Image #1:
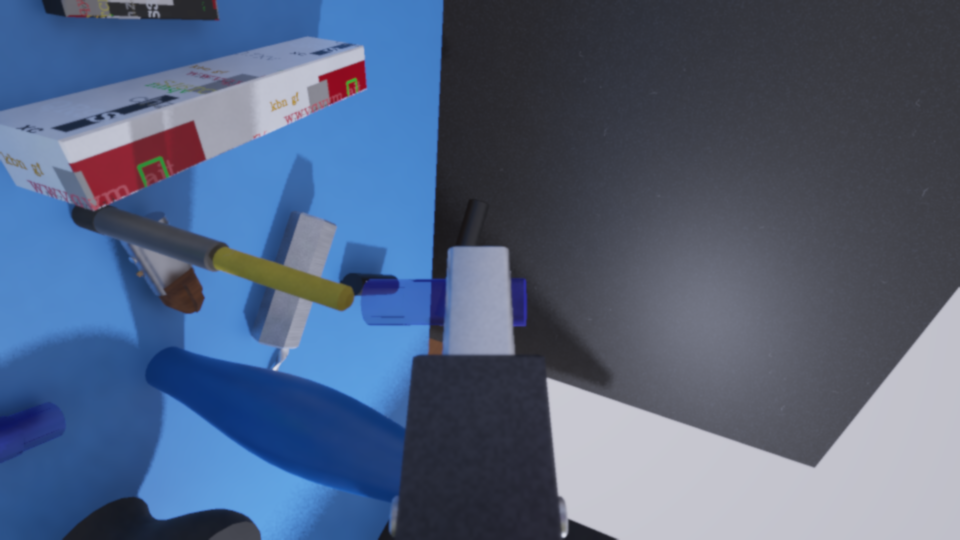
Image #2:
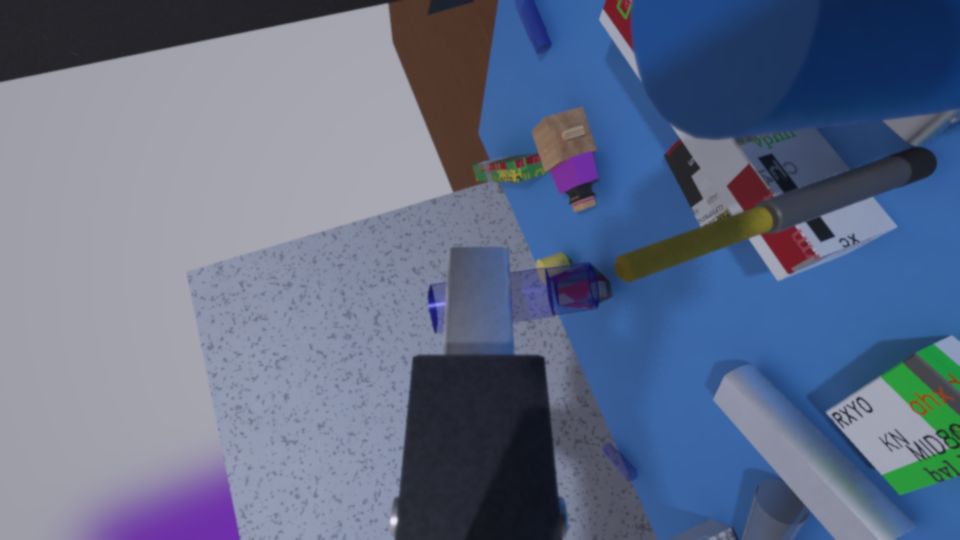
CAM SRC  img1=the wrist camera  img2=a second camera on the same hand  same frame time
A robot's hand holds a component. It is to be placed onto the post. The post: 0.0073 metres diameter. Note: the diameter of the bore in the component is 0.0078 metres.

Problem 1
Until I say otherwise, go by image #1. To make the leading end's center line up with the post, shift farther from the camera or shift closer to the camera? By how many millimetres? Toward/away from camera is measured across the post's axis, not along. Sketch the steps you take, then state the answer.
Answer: Image #1: leading end at (369, 302), post at (350, 300)
Image #2: leading end at (593, 285), post at (618, 271)
Let g be the gap along the axis, d the offset away from image #1's camera, and s the offset downward in image #1
s ≈ -1.2 mm
In image #1 it looks 4.9 mm out along the axis: 0.88 g + 0.48 d = 4.9
In image #2 it looks 1.2 mm across the axis (down is positive): -0.84 d + 0.54 s = 1.2
Solving: g = 6.8 mm, d = -2.2 mm
Answer: farther, 2.2 mm
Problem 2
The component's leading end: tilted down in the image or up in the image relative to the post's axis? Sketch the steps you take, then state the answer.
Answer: Leading end at (369, 302)
30 mm back along its center line: (481, 302)
If it were straight, that would be at (474, 336)
The difference has a component of 34.9 px up in the image
At about 3.99 px/mm, that's 34.9 / 3.99 = 8.7 mm
Its tail end leans asin(8.7 / 30) = 17° that way, so its leading end points down in the image
Answer: down
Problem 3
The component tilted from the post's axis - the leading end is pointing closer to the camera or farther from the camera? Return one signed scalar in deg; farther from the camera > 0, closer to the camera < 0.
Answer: -3
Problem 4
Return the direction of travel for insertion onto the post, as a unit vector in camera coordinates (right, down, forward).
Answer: [-0.93, -0.26, 0.26]
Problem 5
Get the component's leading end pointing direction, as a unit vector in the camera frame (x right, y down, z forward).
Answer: [-0.99, 0.01, 0.15]
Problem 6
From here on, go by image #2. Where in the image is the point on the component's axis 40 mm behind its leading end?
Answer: (437, 308)
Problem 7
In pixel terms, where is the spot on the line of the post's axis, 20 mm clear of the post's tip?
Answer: (547, 296)
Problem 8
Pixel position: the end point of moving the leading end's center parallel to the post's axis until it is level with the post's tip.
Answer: (616, 276)
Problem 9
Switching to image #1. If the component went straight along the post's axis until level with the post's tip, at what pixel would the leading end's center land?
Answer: (347, 295)
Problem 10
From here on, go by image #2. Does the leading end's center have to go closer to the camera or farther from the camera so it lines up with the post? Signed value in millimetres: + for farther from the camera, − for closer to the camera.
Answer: -2.2
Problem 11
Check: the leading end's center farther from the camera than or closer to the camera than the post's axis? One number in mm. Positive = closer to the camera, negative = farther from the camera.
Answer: -2.2
